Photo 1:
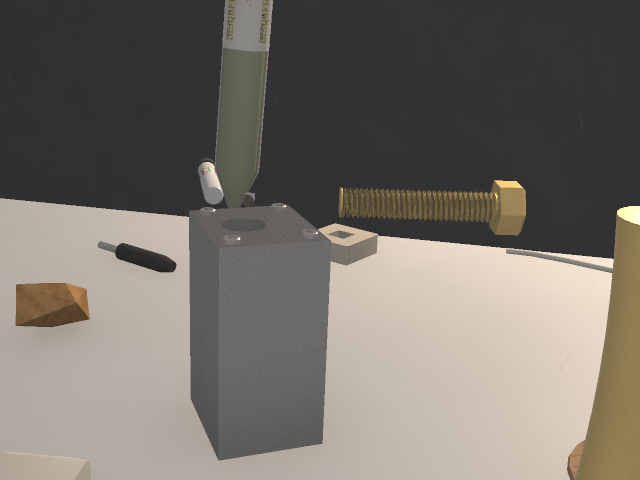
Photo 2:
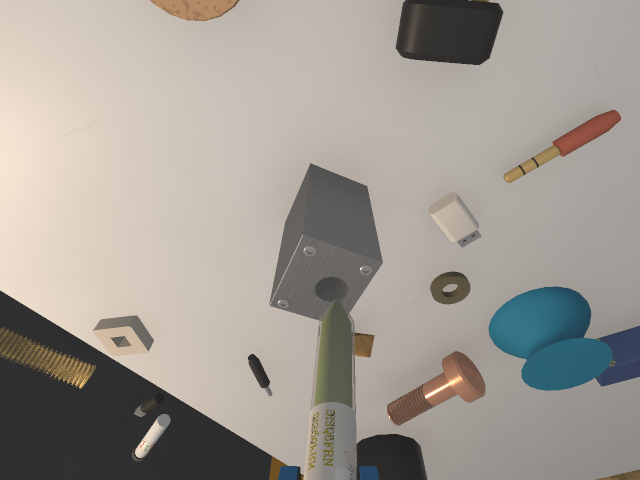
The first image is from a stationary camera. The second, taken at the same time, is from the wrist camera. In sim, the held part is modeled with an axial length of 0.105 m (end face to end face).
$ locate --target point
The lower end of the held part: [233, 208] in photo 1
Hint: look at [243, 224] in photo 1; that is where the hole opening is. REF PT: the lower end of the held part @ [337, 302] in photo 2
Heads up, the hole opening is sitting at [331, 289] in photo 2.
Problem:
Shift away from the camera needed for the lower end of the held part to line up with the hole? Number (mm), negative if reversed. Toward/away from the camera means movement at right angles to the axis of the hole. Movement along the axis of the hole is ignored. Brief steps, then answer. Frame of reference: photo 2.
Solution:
Photo 2: leading end at [337, 302], hole at [331, 289]
Photo 1: leading end at [233, 208], hole at [243, 224]
Let g be the gap along the axis, d the offset away from photo 2's camera, and s the offset to the right in photo 2
s ≈ 2.5 mm
In photo 2 it looks 5.4 mm out along the axis: 0.68 g + 0.73 d - 0.01 s = 5.4
In photo 1 it looks 5.4 mm out along the axis: 0.96 g + 0.22 d - 0.19 s = 5.4
Solving: g = 5.6 mm, d = 2.2 mm
Final answer: -2.2

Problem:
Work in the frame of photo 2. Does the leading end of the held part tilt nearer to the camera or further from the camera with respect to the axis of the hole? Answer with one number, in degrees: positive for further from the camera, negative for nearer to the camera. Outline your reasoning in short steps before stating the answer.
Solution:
If it were straight, the held part would be seen about 45° from end-on
It's seen about 43° from end-on
Its back end leans 45 - 43 = 2° nearer to the camera, so its leading end points further from the camera
Final answer: 2

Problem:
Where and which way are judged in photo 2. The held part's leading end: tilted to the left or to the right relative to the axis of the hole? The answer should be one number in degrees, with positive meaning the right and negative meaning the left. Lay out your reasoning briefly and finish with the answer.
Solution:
Leading end at [337, 302]
50 mm back along its center line: [333, 409]
If it were straight, that would be at [340, 413]
The difference has a component of 7.5 px to the left
At about 3.11 px/mm, that's 7.5 / 3.11 = 2.4 mm
Its back end leans asin(2.4 / 50) = 3° that way, so its leading end points to the right
Final answer: 3

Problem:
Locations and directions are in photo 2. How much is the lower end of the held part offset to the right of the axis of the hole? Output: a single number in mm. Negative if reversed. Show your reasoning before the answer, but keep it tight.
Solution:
Leading end at [337, 302], hole at [331, 289]
Gap along the axis ≈ 5.7 mm
Pushed straight in, it lands at [337, 293]
Its miss has a component of 5.6 px to the right
Scale that way ≈ 2.21 px/mm
Offset = 5.6 / 2.21 = 2.5 mm
Final answer: 2.5
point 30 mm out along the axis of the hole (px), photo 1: [244, 135]
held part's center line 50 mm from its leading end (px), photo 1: [245, 55]
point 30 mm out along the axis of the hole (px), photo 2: [332, 344]
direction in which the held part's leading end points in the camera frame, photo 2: [0.05, -0.53, 0.85]
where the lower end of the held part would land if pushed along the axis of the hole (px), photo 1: [233, 224]
